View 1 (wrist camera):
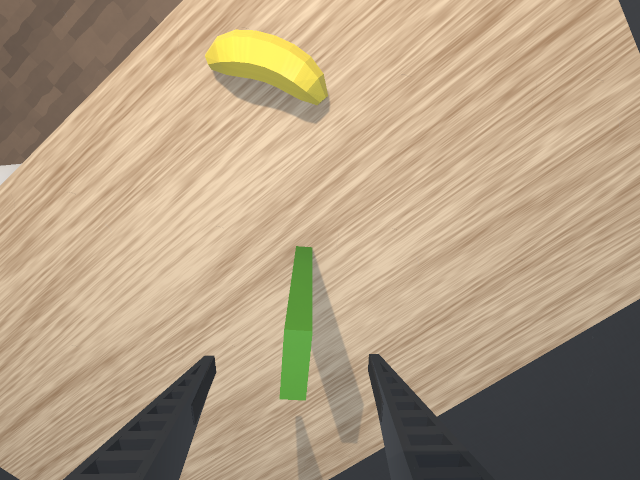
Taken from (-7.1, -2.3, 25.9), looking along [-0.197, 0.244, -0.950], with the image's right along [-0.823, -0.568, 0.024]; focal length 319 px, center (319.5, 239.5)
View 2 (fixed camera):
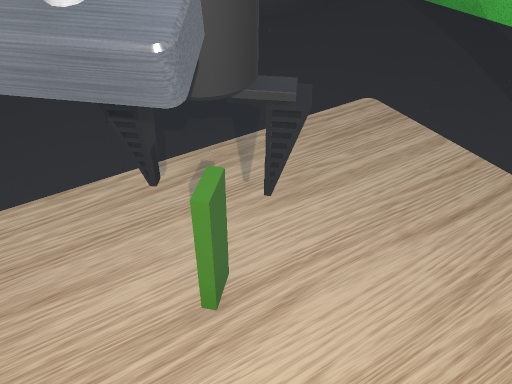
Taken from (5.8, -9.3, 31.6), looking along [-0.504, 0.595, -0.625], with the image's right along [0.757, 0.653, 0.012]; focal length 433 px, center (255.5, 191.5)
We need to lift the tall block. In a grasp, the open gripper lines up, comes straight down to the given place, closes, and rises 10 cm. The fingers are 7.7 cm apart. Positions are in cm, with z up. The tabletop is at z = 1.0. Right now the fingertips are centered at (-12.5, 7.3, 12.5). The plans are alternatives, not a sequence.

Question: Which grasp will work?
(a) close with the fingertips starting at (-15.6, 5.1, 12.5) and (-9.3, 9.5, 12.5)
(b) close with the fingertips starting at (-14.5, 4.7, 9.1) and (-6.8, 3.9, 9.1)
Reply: (a)

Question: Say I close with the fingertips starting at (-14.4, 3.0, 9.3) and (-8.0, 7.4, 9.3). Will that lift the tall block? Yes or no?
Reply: Yes

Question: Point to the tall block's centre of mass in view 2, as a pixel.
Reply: (212, 242)

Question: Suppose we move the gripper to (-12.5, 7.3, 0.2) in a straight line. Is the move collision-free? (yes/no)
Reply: no

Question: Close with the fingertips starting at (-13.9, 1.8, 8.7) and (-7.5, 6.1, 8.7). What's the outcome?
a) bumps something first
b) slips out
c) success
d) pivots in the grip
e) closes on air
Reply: e

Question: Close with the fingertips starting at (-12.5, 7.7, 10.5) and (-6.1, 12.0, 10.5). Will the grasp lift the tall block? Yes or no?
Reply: No

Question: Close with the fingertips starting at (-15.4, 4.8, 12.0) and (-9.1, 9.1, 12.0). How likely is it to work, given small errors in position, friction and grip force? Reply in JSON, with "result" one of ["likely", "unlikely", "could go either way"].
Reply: {"result": "likely"}
